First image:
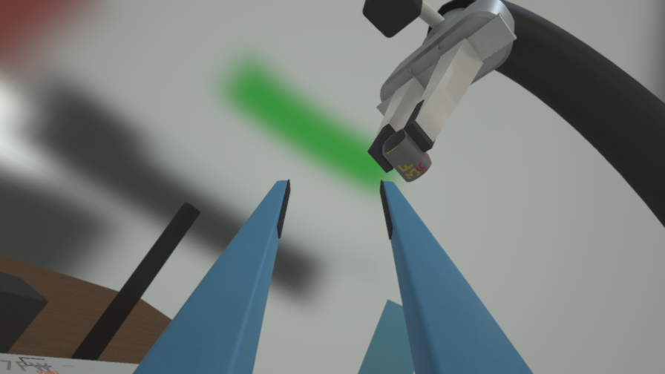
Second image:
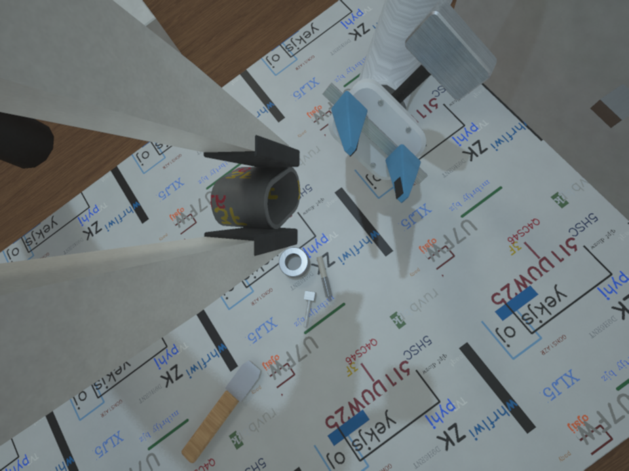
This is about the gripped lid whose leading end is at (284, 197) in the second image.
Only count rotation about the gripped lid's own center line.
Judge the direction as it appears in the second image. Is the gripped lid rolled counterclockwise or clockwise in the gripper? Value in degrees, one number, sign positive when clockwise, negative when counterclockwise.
-23
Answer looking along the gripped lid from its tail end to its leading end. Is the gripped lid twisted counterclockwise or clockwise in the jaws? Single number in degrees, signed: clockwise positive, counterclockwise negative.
23
